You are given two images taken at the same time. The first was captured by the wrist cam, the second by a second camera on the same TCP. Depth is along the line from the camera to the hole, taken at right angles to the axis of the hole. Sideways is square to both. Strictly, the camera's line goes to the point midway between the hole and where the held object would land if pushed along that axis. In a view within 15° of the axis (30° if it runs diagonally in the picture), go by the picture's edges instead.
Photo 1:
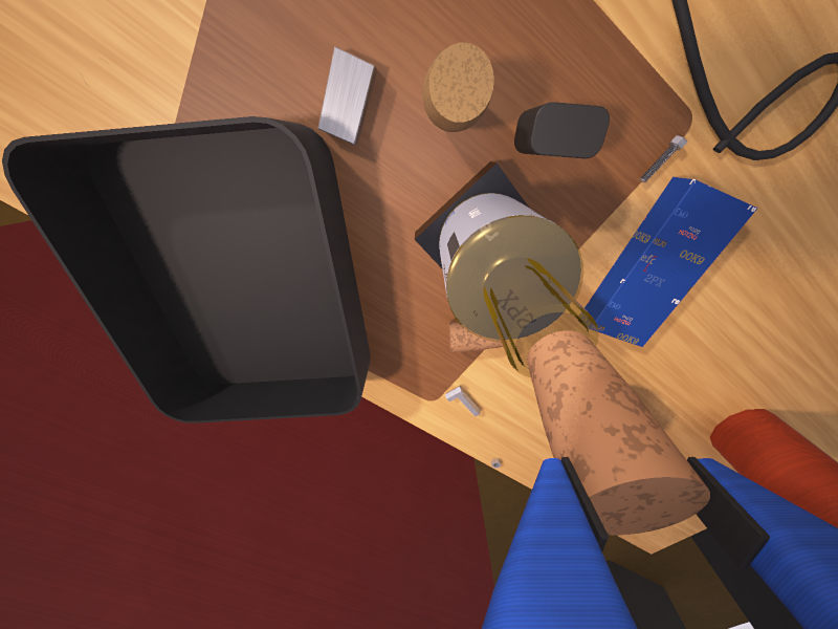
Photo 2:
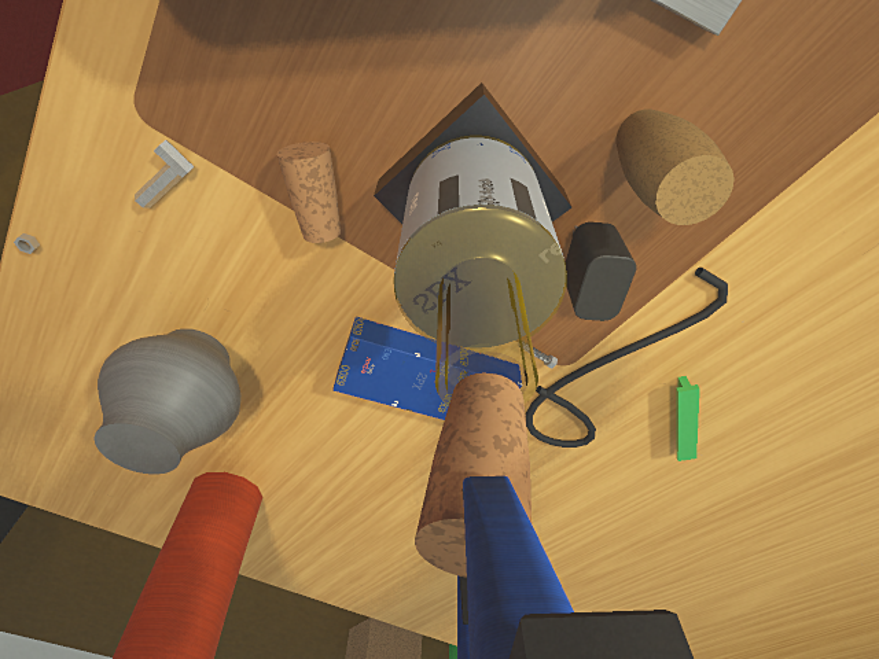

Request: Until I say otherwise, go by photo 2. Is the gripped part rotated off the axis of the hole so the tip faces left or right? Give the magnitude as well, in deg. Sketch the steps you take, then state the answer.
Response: Tip at (487, 398)
20 mm back along its center line: (482, 456)
If it were straight, that would be at (492, 457)
The difference has a component of 9.9 px left
At about 4.0 px/mm, that's 9.9 / 4.0 = 2.5 mm
Its rear end leans asin(2.5 / 20) = 7° that way, so its tip points right
Final answer: Right, 7 degrees
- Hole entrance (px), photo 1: (551, 344)
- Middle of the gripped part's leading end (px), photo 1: (559, 355)
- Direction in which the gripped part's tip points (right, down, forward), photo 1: [0.00, -0.58, 0.81]
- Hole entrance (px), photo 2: (486, 382)
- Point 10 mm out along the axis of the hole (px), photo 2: (488, 408)
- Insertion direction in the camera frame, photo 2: [0.03, -0.63, 0.77]
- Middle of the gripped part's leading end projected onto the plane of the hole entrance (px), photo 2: (486, 382)
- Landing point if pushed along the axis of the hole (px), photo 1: (551, 344)
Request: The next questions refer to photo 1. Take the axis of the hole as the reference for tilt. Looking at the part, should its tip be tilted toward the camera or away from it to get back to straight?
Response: away
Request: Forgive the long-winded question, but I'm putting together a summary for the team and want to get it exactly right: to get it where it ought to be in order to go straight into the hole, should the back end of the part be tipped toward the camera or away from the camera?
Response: Toward
